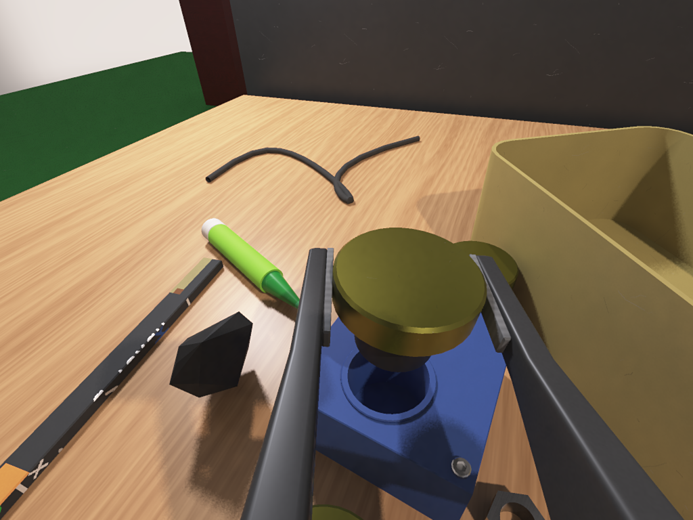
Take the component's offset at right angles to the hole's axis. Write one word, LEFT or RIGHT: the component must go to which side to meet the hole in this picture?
LEFT

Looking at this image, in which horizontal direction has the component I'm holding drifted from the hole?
To the right.

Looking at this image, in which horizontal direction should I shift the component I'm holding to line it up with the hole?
To the left.

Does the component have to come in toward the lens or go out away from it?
out

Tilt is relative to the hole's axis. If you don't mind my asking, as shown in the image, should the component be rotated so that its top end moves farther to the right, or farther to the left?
Its top end should move 5° farther to the left.

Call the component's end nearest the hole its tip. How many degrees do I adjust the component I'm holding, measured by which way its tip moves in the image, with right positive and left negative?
5°

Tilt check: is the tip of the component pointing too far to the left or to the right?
left
